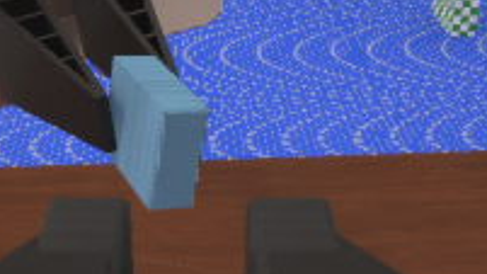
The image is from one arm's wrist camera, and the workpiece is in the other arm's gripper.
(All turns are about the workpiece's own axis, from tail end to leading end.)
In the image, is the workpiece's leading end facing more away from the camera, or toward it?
Toward

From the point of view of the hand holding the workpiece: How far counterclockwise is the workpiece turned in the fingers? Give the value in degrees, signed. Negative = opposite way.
17

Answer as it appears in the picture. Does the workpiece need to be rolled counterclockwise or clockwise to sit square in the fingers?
Counterclockwise

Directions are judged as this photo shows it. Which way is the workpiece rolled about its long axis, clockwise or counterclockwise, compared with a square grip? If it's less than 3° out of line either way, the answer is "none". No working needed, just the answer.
Clockwise

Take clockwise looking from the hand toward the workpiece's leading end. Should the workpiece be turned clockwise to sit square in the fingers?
Yes
